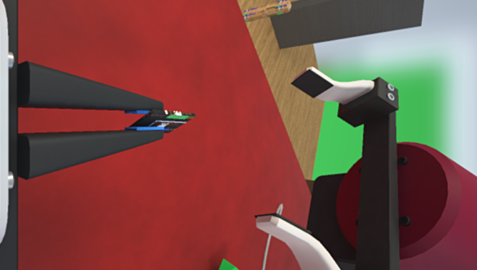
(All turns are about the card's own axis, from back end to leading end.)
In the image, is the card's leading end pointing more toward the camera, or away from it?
away
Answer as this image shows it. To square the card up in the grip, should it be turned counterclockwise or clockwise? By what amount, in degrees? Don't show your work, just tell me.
clockwise, 25°
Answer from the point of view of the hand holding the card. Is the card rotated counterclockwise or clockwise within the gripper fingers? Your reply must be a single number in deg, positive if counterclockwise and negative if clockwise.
25
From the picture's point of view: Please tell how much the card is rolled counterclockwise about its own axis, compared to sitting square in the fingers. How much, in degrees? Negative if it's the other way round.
25
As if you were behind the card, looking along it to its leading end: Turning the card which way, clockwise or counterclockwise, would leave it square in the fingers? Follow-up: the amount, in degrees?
clockwise, 25°
